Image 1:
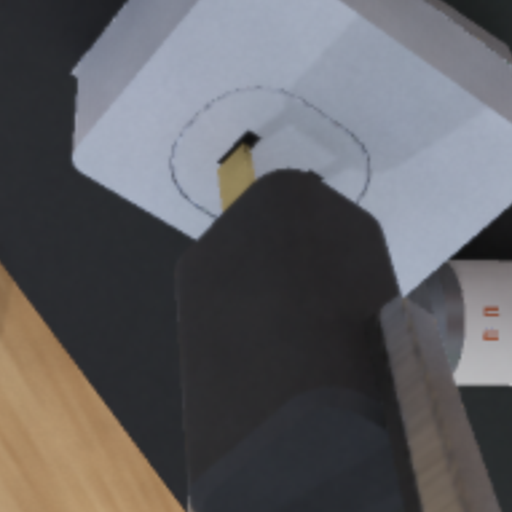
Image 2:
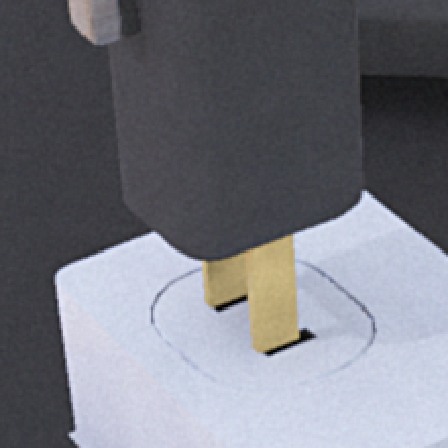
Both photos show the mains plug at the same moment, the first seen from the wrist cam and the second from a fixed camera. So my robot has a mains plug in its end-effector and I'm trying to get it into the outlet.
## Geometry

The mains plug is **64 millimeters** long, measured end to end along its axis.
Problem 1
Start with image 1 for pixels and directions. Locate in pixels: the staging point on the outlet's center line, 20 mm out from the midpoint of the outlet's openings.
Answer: (282, 248)
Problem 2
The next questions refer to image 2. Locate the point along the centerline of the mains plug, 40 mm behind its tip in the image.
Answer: (233, 53)
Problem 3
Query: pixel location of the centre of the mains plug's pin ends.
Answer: (251, 322)
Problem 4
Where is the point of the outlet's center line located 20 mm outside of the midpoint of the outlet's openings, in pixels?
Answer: (251, 190)
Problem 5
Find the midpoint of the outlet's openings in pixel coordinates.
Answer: (261, 320)
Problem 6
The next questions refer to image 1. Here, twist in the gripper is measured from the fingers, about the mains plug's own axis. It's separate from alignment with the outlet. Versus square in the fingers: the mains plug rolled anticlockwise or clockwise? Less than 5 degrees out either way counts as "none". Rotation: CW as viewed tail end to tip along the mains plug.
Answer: none
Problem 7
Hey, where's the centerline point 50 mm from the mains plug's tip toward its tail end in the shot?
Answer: (303, 404)
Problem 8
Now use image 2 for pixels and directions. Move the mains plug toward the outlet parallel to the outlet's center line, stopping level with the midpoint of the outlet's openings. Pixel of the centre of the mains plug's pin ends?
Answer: (251, 324)
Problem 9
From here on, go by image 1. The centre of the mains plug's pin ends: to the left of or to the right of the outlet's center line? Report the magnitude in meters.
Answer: Left, 0.001 m
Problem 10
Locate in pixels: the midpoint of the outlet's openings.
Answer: (270, 170)
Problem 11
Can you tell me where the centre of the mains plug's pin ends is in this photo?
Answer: (264, 177)
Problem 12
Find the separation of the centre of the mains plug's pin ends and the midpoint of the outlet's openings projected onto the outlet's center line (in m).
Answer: 0.000 m
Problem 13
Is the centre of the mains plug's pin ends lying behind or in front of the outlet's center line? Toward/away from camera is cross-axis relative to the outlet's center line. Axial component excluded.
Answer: Behind
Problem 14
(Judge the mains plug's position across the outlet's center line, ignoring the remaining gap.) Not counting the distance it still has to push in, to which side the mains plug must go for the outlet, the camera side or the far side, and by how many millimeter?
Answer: To the camera side, 1 mm.
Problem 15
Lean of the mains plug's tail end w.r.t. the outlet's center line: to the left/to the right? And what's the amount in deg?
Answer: Right, 1 degree
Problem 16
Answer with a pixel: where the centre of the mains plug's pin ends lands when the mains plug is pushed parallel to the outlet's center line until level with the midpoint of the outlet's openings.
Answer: (264, 176)
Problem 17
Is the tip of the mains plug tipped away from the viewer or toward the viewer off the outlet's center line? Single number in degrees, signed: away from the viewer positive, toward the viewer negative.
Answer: 0
